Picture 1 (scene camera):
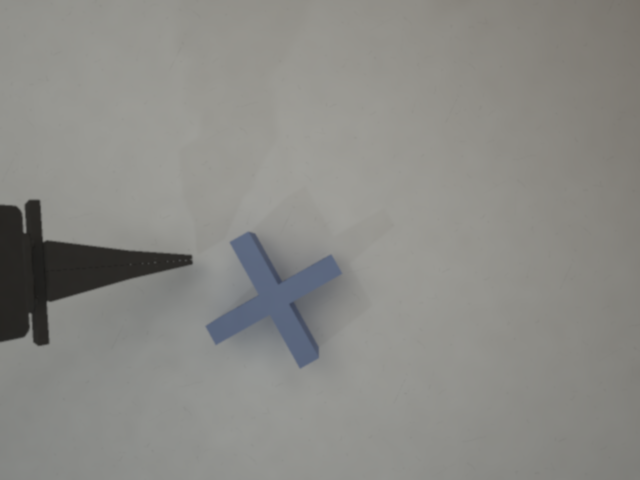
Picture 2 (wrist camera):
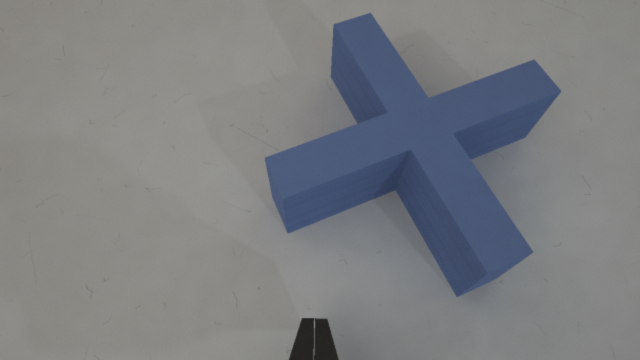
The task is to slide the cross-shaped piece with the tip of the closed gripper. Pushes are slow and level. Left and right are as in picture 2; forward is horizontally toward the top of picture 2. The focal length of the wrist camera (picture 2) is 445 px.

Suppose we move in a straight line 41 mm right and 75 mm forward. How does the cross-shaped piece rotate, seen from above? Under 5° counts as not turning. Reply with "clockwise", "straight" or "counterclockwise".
straight
